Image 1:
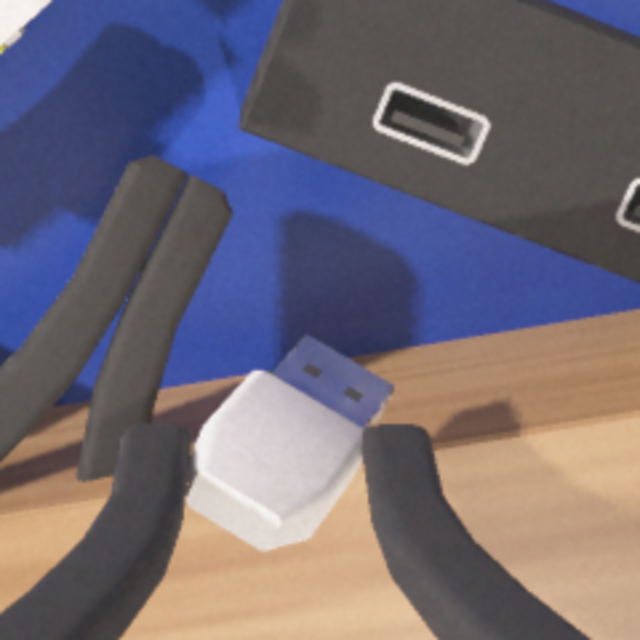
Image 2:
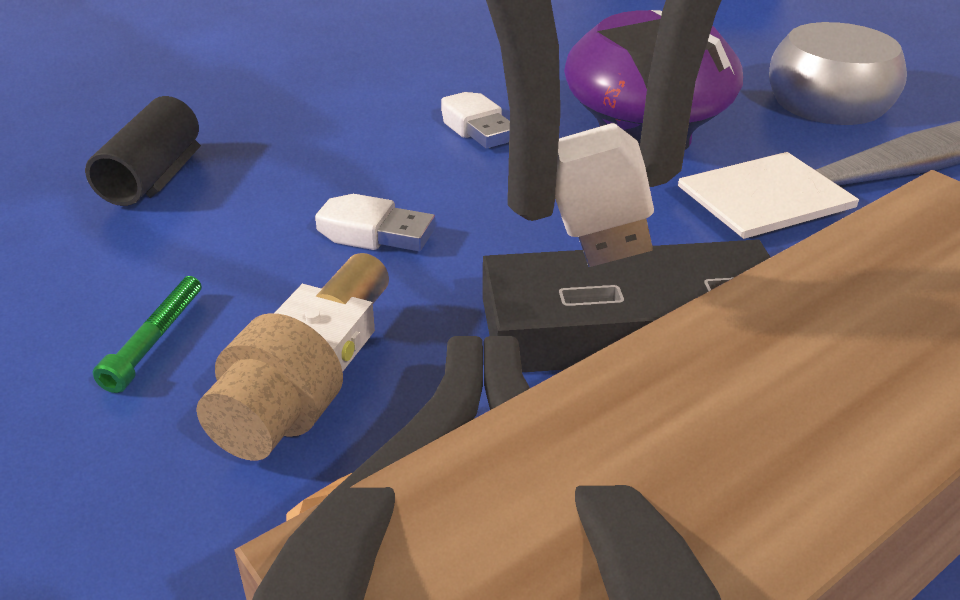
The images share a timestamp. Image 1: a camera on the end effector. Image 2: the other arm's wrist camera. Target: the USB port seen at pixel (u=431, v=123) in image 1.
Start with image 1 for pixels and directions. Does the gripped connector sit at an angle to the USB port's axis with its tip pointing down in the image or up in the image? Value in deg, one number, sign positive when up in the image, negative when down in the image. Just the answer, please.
+10
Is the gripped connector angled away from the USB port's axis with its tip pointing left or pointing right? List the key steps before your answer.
Tip at [344, 373]
30 mm back along its center line: [233, 511]
If it were straight, that would be at [357, 477]
The difference has a component of 123.3 px left
At about 10.08 px/mm, that's 123.3 / 10.08 = 12.2 mm
Its tail end leans asin(12.2 / 30) = 24° that way, so its tip points right
Answer: right
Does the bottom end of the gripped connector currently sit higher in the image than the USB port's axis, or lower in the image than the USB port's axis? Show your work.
Tip at [344, 373], USB port at [431, 123]
Gap along the axis ≈ 29.8 mm
Pushed straight in, it lands at [335, 296]
Its miss has a component of 172.3 px down in the image
Scale that way ≈ 7.59 px/mm
Offset = 172.3 / 7.59 = 22.7 mm
Answer: lower
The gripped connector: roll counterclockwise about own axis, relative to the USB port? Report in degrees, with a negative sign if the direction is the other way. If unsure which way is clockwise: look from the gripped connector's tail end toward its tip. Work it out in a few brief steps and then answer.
Across its tip, its midline runs from [299, 347] to [390, 400]
Matched to the USB port, that would run from [299, 348] to [390, 398]
So it's rolled about 2° clockwise
Answer: -2
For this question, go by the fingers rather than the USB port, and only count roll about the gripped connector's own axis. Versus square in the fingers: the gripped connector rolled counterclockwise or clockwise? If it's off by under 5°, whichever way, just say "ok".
clockwise
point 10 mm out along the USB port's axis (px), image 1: [438, 140]
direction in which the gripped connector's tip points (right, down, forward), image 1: [0.41, -0.45, 0.79]
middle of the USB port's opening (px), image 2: [591, 295]
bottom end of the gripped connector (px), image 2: [618, 249]
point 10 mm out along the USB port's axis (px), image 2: [594, 258]
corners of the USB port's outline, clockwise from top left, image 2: [561, 290], [616, 286], [621, 300], [565, 304]
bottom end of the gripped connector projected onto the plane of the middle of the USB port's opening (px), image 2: [603, 372]
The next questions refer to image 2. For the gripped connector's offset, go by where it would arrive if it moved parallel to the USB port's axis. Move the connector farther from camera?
Yes
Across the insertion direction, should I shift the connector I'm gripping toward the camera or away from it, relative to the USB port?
I should shift it away from the camera.
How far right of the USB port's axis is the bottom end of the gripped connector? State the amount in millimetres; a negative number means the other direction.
+4.4
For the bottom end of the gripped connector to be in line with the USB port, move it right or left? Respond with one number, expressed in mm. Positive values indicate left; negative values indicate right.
+4.4
